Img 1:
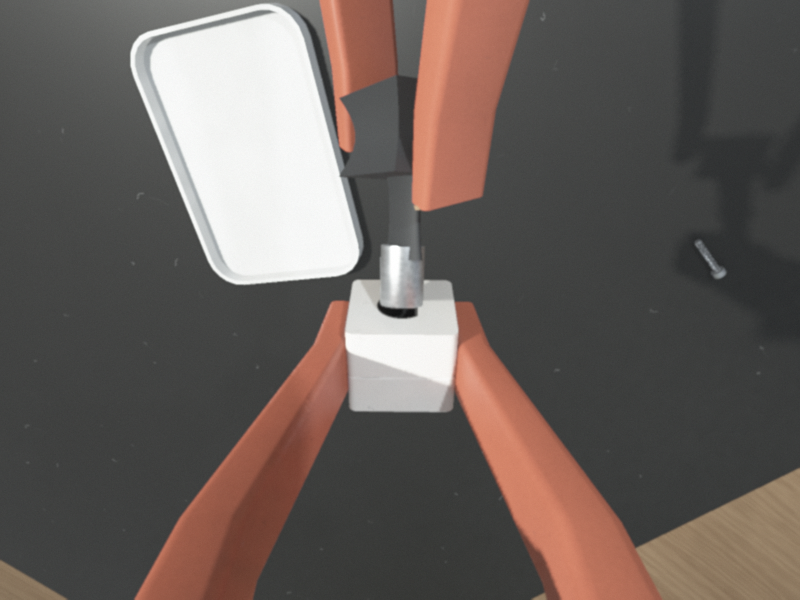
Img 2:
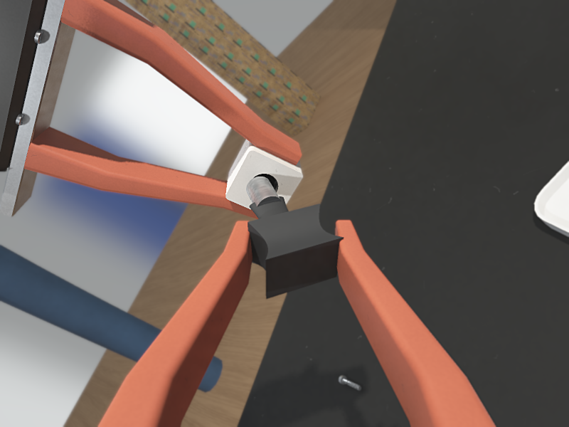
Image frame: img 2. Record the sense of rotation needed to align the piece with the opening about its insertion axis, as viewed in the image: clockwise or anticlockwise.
clockwise

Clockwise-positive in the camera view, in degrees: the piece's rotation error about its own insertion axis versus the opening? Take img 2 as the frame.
-30°

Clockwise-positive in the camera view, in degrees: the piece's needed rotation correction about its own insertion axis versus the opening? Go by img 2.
30°

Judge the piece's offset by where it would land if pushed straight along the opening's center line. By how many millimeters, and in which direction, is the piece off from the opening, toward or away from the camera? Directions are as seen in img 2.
1.3 mm toward the camera

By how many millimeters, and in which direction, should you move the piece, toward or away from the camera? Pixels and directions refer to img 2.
1.3 mm away from the camera

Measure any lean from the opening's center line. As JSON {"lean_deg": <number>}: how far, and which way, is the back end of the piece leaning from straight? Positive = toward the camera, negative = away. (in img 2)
{"lean_deg": -12}

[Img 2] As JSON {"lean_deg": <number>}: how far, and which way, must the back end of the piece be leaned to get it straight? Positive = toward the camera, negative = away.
{"lean_deg": 12}

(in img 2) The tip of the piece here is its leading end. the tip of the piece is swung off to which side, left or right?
left

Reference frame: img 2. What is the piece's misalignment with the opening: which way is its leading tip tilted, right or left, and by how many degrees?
Left, 19 degrees

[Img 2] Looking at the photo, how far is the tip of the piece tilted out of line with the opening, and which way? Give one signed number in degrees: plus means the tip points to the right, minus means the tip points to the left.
-19°

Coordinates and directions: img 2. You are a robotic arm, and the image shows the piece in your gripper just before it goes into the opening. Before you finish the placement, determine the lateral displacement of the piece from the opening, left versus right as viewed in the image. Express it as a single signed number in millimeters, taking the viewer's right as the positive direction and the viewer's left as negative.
-2.8 mm

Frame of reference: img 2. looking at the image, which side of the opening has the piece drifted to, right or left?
left

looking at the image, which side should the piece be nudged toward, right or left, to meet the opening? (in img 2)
right
